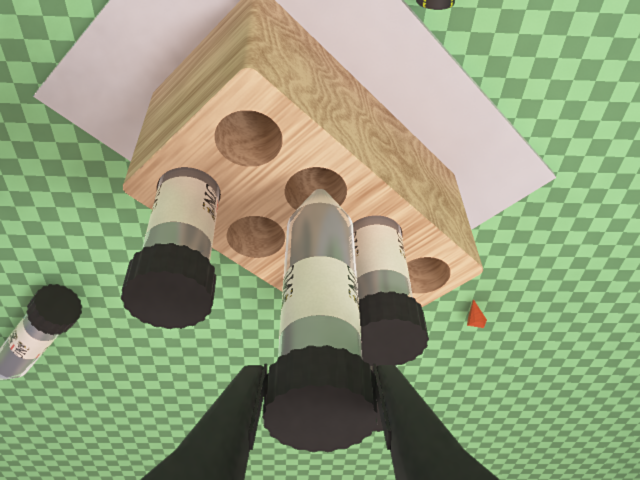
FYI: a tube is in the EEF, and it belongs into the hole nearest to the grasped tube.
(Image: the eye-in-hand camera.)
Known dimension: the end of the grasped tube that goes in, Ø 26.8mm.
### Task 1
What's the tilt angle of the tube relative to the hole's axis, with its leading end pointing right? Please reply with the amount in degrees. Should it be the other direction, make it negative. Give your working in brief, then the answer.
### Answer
Leading end at (320, 195)
50 mm back along its center line: (320, 273)
If it were straight, that would be at (323, 281)
The difference has a component of 3.5 px left
At about 2.68 px/mm, that's 3.5 / 2.68 = 1.3 mm
Its tail end leans asin(1.3 / 50) = 1° that way, so its leading end points right
=> +1
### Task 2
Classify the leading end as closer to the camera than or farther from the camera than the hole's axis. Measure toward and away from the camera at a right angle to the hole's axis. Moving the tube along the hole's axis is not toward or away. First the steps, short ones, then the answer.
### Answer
Leading end at (320, 195), hole at (315, 192)
Gap along the axis ≈ 6.7 mm
Pushed straight in, it lands at (319, 185)
Its miss has a component of 6.5 px closer to the camera
Scale that way ≈ 1.74 px/mm
Offset = 6.5 / 1.74 = 3.7 mm
=> Closer
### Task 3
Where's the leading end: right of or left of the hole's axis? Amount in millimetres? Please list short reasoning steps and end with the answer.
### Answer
Leading end at (320, 195), hole at (315, 192)
Gap along the axis ≈ 6.7 mm
Pushed straight in, it lands at (319, 185)
Its miss has a component of 4.0 px right
Scale that way ≈ 2.25 px/mm
Offset = 4.0 / 2.25 = 1.8 mm
=> Right, 1.8 mm
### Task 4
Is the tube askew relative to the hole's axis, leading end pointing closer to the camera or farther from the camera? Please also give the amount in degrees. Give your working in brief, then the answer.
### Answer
If it were straight, the tube would be seen about 40° from end-on
It's seen about 35° from end-on
Its tail end leans 40 - 35 = 5° closer to the camera, so its leading end points farther from the camera
=> Farther, 5°
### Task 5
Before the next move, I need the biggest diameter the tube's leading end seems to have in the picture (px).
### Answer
15 px
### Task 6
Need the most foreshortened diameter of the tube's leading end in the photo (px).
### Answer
13 px
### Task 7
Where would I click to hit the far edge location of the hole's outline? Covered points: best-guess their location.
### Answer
(316, 215)
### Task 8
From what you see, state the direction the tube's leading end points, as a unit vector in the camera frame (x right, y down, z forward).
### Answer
[0.00, -0.63, 0.77]
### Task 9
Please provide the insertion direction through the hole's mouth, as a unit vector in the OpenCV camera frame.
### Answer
[-0.03, -0.70, 0.71]
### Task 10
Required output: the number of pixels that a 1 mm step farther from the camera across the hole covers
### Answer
1.7
